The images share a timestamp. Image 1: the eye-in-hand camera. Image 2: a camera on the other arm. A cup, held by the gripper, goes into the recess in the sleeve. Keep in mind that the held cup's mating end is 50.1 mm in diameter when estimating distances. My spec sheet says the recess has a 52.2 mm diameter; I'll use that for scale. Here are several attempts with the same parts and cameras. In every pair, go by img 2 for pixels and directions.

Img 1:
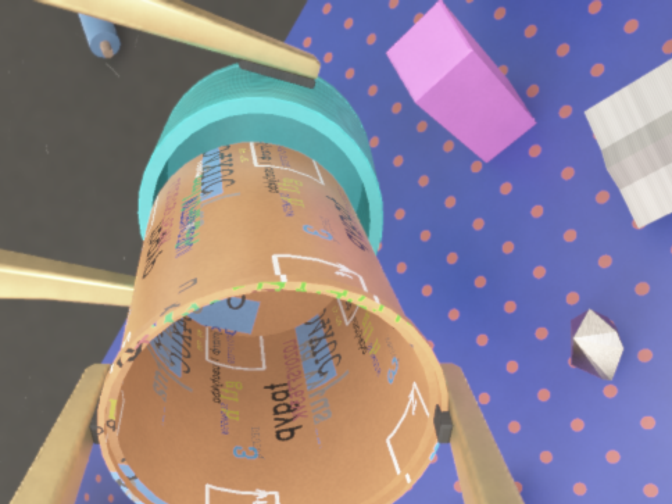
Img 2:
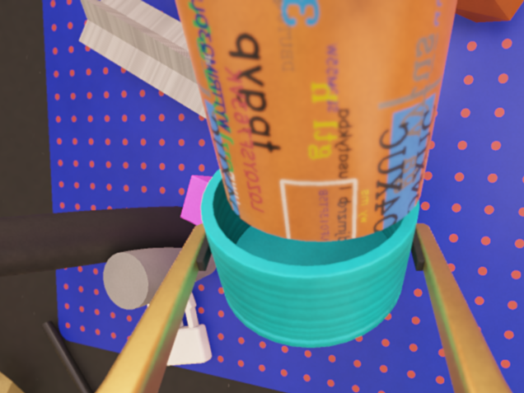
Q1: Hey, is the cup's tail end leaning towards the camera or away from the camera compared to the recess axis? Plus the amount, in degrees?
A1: Away, 5.9 degrees
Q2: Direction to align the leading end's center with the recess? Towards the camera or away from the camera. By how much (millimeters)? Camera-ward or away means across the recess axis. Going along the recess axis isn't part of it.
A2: Away, 0.8 mm
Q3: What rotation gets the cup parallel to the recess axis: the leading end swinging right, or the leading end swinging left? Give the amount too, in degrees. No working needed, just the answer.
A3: Left, 1.4 degrees
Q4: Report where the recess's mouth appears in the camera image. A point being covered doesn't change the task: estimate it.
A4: (310, 192)
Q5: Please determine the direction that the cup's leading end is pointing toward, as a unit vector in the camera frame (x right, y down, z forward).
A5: [0.03, 0.76, 0.65]

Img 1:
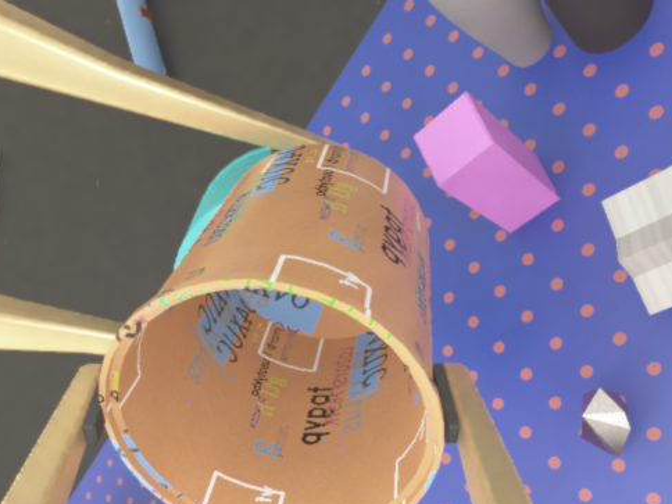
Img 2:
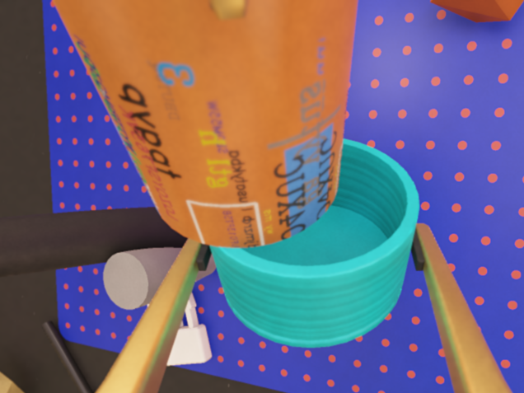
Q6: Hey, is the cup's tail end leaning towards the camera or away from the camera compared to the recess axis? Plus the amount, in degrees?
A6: Towards, 5.2 degrees
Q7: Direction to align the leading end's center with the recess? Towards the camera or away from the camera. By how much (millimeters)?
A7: Towards, 6.7 mm
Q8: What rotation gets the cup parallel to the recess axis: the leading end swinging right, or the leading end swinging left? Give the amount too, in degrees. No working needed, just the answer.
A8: Right, 0.6 degrees
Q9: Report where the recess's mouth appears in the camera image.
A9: (310, 192)
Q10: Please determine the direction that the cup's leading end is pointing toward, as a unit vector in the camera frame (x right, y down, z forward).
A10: [-0.02, 0.62, 0.79]

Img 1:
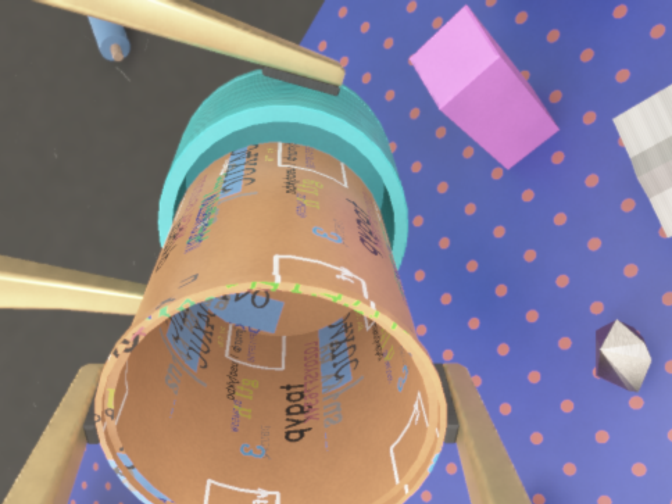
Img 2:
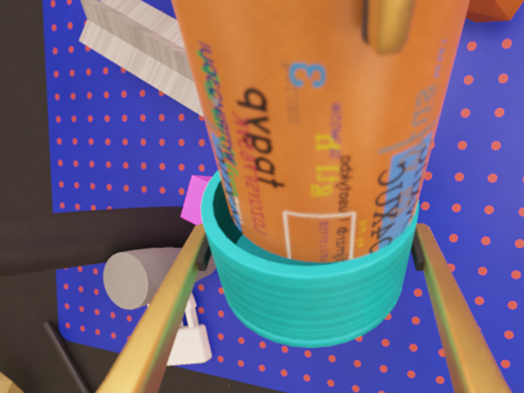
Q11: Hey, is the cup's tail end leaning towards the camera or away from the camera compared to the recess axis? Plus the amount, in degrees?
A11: 0.0 degrees
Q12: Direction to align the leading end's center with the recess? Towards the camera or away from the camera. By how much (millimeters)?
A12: Away, 0.2 mm
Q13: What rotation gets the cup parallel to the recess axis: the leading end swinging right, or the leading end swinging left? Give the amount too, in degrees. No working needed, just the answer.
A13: 0.0 degrees
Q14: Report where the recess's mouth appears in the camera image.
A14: (310, 192)
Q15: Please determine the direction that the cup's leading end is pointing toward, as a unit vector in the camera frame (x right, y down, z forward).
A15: [0.00, 0.69, 0.73]

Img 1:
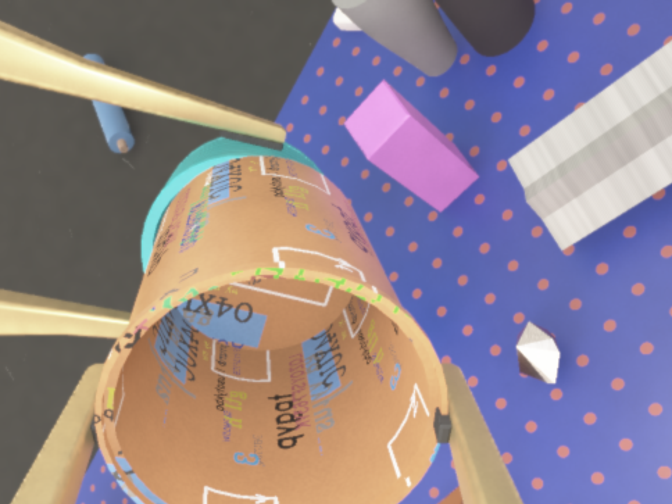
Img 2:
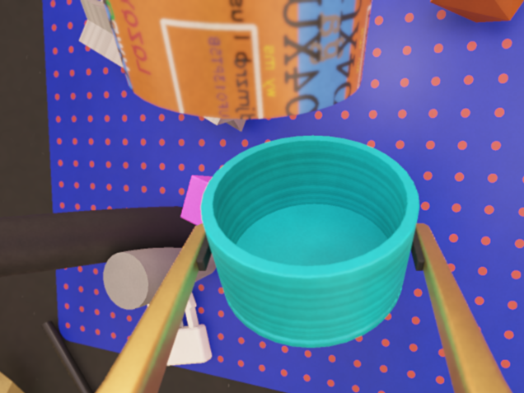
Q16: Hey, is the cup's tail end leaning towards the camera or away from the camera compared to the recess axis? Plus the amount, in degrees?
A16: Away, 5.0 degrees
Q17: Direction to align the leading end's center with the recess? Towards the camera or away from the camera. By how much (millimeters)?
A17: Towards, 5.8 mm
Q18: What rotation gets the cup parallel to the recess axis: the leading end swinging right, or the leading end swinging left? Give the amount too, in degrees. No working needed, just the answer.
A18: Right, 3.1 degrees
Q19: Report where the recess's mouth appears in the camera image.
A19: (310, 192)
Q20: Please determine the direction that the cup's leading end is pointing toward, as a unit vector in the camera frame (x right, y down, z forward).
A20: [-0.04, 0.75, 0.66]

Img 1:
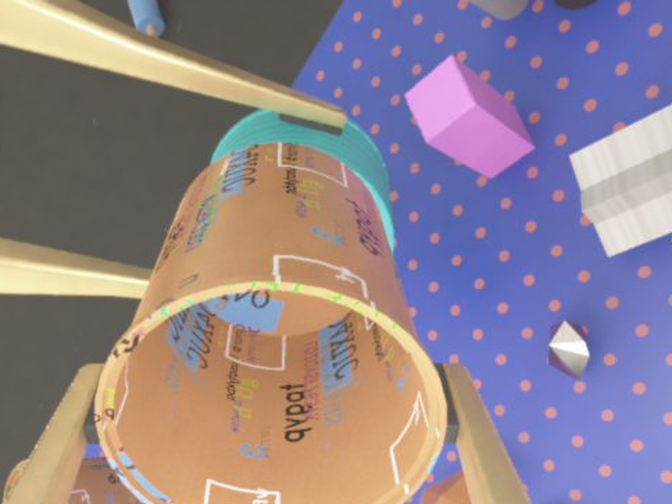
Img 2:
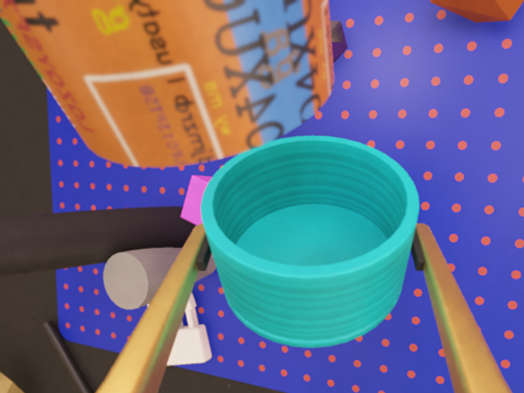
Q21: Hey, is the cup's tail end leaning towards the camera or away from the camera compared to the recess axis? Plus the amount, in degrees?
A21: Away, 1.7 degrees
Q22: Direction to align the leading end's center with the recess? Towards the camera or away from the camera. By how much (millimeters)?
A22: Away, 4.2 mm
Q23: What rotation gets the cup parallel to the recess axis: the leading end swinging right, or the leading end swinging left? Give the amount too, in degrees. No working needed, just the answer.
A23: Left, 6.6 degrees
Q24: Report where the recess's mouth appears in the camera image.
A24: (310, 192)
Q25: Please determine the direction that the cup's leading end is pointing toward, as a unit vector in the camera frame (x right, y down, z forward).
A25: [0.12, 0.69, 0.72]
